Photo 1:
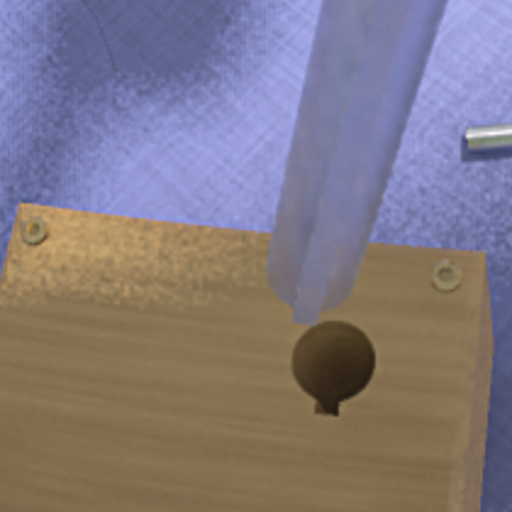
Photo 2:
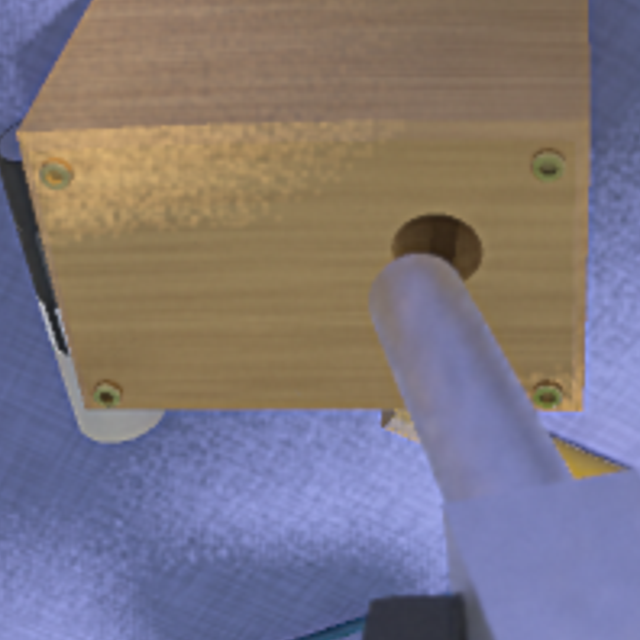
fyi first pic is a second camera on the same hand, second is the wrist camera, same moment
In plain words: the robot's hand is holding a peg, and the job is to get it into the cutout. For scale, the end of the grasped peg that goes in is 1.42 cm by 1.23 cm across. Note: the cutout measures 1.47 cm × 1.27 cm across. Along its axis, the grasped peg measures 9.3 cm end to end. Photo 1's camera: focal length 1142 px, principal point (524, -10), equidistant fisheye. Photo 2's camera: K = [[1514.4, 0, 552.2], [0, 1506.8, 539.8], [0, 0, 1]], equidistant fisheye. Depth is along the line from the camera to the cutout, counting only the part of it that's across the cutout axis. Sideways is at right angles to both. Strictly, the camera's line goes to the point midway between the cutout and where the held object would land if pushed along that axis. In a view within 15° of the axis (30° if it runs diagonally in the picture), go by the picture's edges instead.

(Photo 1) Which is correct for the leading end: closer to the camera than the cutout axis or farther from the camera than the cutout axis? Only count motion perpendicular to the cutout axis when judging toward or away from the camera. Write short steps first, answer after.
Photo 1: leading end at (310, 272), cutout at (333, 361)
Photo 2: leading end at (416, 299), cutout at (437, 251)
Let g be the gap along the axis, d the offset away from photo 1's camera, and s the offset to the right in photo 1
s ≈ 3.2 mm
In photo 1 it looks 11.8 mm out along the axis: 0.3 g + 0.95 d - 0.03 s = 11.8
In photo 2 it looks 6.4 mm out along the axis: 0.58 g - 0.59 d - 0.56 s = 6.4
Solving: g = 20.3 mm, d = 6.1 mm
=> farther
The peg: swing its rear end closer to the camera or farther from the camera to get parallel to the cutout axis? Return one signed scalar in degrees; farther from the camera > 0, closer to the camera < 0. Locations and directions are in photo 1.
-3
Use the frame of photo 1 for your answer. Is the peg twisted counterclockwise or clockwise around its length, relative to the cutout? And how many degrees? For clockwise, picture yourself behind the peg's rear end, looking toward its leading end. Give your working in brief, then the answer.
Across its leading end, its midline runs from (266, 263) to (355, 280)
Matched to the cutout, that would run from (266, 262) to (354, 282)
So it's rolled about 2° counterclockwise
=> counterclockwise, 2 degrees
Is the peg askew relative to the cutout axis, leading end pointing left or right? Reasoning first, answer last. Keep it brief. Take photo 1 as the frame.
Leading end at (310, 272)
50 mm back along its center line: (380, 13)
If it were straight, that would be at (225, 97)
The difference has a component of 180.1 px right
At about 10.05 px/mm, that's 180.1 / 10.05 = 17.9 mm
Its rear end leans asin(17.9 / 50) = 21° that way, so its leading end points left
=> left
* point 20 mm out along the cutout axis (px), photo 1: (310, 322)
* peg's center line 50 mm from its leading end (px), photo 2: (505, 486)
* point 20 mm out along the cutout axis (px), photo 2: (426, 340)
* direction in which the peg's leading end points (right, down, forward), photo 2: [-0.25, -0.50, 0.83]
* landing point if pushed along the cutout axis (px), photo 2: (428, 210)
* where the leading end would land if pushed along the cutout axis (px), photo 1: (333, 316)
